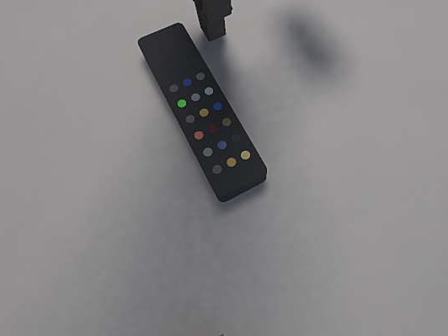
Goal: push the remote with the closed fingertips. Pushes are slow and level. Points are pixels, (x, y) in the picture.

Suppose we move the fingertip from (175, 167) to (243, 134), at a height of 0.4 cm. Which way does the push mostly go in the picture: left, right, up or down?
right

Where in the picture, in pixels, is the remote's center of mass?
(199, 106)

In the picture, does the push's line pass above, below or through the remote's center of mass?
Below it

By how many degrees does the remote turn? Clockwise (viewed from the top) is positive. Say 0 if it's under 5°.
-32
